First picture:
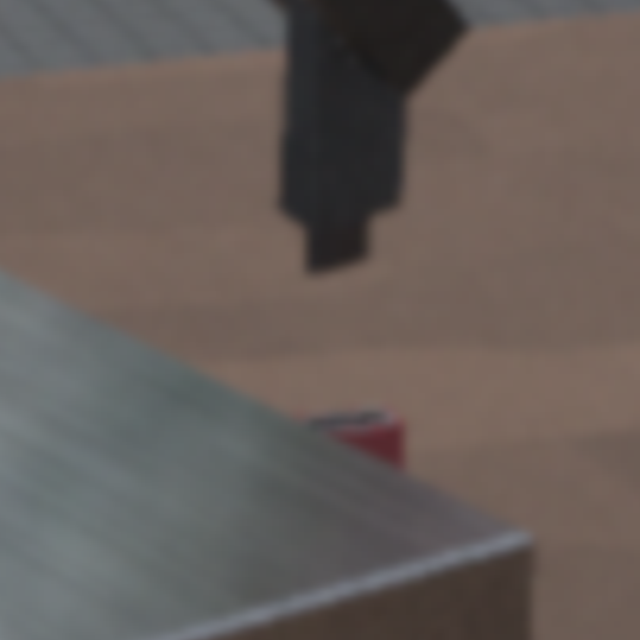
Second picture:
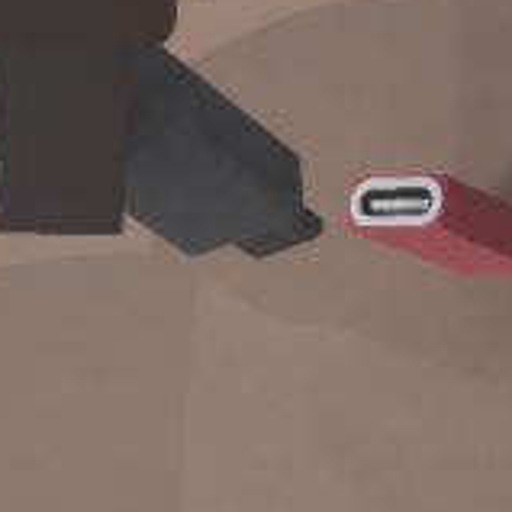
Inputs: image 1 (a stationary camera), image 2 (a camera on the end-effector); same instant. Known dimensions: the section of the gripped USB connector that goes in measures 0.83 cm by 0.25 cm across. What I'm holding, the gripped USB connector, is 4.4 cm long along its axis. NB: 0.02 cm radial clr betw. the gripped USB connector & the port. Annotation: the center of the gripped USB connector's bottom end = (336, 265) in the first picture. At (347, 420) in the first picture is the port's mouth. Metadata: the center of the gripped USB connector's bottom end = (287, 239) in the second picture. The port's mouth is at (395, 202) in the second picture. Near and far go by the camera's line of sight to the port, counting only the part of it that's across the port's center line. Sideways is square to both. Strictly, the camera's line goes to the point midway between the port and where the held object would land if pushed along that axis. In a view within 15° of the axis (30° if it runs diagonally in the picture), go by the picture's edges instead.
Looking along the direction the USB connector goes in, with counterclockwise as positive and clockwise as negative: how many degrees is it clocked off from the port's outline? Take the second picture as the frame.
19°

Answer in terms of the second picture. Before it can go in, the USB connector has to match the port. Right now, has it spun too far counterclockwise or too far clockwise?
counterclockwise

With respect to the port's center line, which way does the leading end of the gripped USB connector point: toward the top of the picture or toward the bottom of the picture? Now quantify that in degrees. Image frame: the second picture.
10° down

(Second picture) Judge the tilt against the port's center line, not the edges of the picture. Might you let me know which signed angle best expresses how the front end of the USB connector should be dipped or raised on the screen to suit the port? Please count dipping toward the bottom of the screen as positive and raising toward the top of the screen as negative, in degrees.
-10°

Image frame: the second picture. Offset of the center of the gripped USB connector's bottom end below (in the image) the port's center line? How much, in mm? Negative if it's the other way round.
7
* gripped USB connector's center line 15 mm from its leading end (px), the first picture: (343, 143)
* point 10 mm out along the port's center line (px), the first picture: (348, 332)
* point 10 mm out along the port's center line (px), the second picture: (337, 176)
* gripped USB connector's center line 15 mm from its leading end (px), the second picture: (192, 169)
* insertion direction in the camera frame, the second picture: [0.66, 0.14, 0.74]
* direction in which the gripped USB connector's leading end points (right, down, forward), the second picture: [0.62, 0.32, 0.72]
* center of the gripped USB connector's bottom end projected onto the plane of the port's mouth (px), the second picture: (377, 273)
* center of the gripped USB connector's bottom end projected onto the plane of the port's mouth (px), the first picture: (335, 396)
